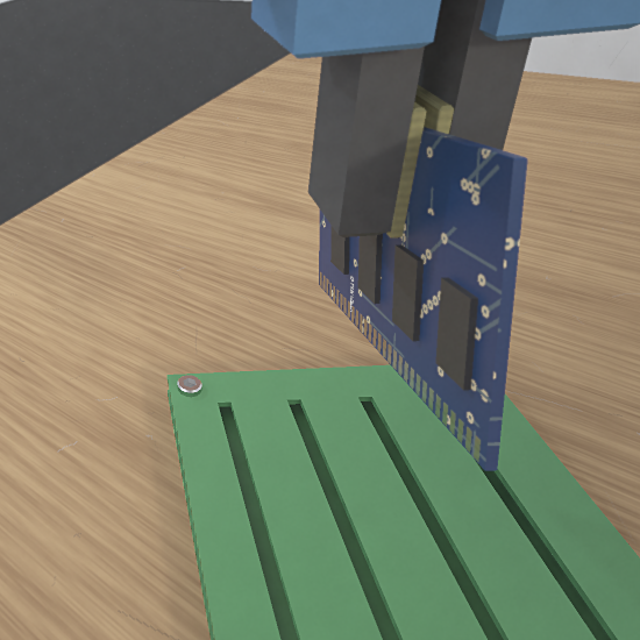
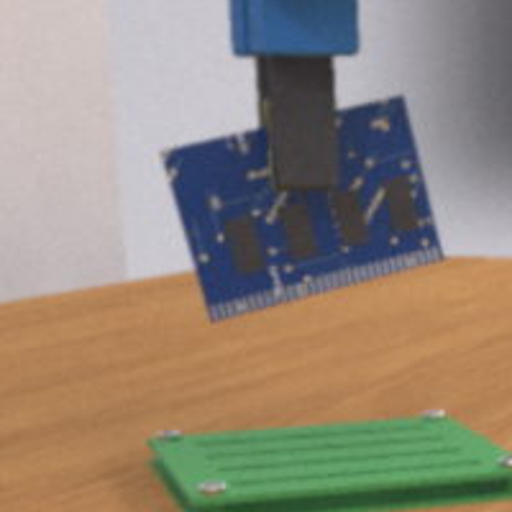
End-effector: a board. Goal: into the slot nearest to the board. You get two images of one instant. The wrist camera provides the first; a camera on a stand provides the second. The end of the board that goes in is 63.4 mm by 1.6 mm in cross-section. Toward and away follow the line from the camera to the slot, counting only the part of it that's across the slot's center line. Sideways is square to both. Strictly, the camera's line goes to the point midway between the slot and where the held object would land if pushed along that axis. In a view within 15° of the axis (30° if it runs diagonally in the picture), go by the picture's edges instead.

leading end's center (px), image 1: [384, 354]
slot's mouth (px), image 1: [340, 512]
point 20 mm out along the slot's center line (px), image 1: [351, 449]
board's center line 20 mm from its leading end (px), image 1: [388, 253]
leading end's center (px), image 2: [330, 290]
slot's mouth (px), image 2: [343, 459]
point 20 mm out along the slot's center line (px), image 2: [339, 385]
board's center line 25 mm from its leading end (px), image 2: [304, 196]
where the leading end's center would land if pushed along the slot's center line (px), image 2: [338, 457]
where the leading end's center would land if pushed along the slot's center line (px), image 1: [353, 509]
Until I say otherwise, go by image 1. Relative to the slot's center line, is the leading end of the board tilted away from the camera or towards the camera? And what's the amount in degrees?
towards, 11°
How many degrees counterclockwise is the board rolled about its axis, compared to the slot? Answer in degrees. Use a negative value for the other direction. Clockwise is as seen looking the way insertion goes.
0
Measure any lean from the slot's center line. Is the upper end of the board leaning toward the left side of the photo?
Yes
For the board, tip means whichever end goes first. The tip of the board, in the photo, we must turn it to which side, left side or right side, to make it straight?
left
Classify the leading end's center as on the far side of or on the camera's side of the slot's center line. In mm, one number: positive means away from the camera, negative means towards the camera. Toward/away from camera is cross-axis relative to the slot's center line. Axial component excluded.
2.0
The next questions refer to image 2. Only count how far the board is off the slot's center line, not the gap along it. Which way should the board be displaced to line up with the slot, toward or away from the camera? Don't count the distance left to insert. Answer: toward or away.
toward
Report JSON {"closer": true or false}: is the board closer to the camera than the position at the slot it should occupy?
{"closer": false}
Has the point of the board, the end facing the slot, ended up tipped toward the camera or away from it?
Away from it
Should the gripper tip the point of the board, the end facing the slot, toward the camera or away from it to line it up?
Toward the camera
